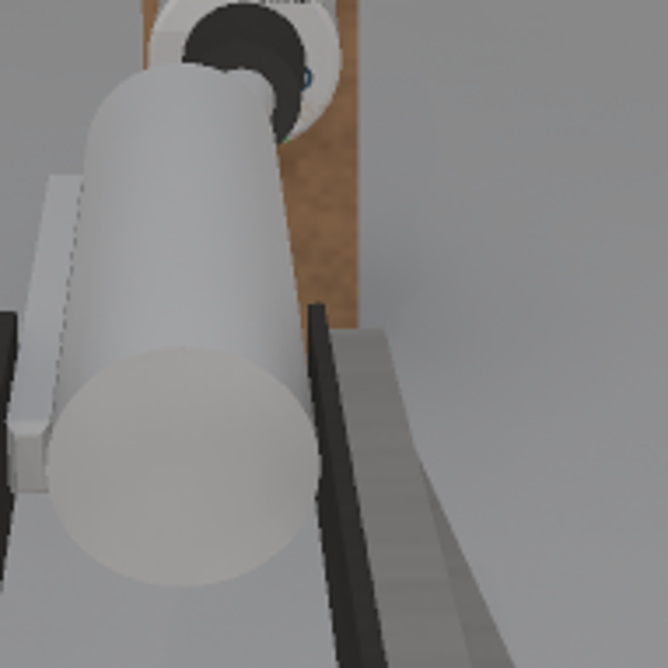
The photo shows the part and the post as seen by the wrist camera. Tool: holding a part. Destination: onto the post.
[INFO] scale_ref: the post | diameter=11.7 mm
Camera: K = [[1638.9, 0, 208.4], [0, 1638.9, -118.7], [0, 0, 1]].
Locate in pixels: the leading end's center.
(181, 150)
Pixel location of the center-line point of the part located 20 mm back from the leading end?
(181, 270)
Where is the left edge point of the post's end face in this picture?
(218, 127)
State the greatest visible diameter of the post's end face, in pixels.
42
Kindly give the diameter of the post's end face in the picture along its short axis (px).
39
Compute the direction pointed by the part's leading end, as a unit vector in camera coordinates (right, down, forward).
[-0.02, -0.26, 0.97]
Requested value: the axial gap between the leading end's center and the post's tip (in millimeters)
4.6
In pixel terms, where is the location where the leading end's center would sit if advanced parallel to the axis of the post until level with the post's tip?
(184, 129)
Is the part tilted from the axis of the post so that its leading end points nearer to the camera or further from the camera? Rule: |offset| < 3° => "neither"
neither
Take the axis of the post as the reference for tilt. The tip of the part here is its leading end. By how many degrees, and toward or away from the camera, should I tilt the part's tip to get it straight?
2.2 degrees, away from the camera.
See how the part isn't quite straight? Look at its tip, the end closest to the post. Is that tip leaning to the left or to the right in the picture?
Left
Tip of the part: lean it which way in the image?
Right
